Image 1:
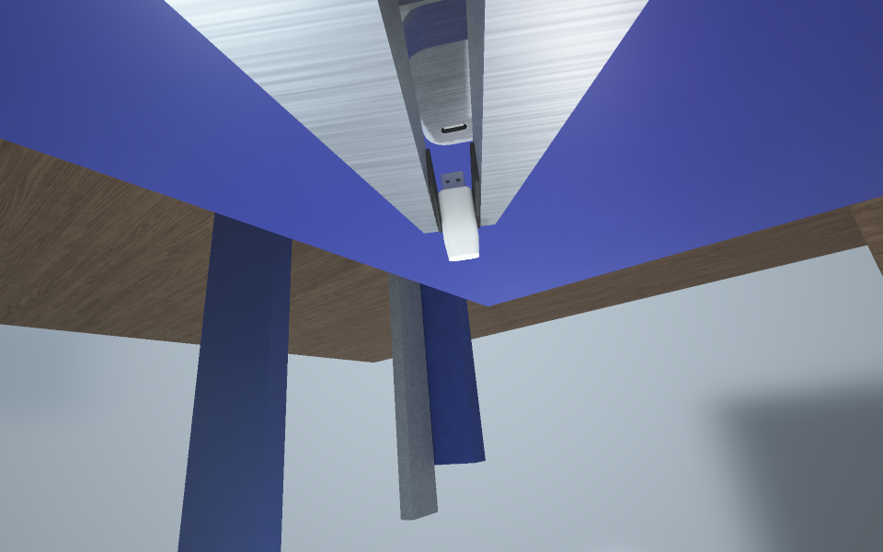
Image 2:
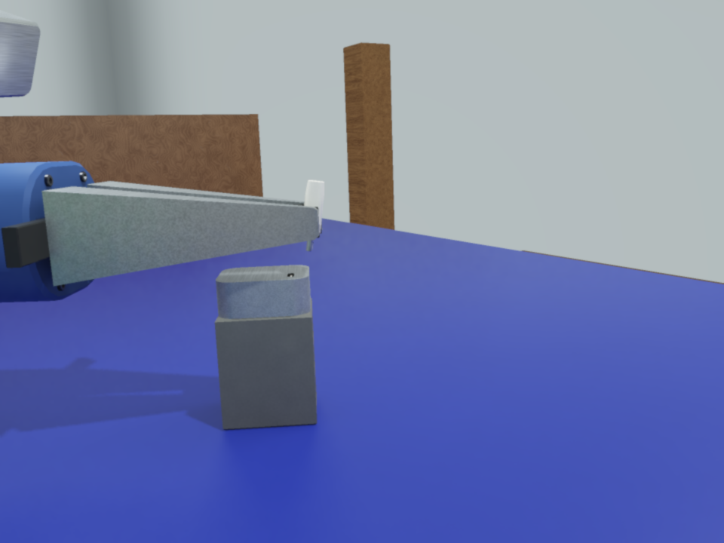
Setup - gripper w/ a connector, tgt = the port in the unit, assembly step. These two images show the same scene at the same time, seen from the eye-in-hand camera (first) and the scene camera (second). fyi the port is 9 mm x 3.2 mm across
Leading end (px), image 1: (451, 173)
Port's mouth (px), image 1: (453, 128)
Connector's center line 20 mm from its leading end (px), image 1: (459, 227)
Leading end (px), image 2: (309, 250)
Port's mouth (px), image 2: (290, 275)
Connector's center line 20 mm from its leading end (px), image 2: (313, 205)
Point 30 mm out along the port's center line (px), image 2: (287, 208)
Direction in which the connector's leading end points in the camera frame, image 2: [-0.11, 0.98, 0.16]
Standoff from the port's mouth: 11.4 mm
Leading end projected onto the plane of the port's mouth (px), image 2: (310, 275)
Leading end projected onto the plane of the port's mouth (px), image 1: (448, 146)

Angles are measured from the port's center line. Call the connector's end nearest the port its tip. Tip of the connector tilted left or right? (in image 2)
Left

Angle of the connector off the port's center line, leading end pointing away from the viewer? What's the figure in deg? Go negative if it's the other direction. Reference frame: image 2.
-1

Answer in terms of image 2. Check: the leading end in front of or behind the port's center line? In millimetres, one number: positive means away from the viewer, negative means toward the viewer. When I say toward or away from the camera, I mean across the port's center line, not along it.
-3.5

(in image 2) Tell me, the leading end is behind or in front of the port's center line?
In front

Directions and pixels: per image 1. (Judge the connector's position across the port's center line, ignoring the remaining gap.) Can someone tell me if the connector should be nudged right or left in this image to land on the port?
It should be nudged right.

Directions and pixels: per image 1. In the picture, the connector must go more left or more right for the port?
More right
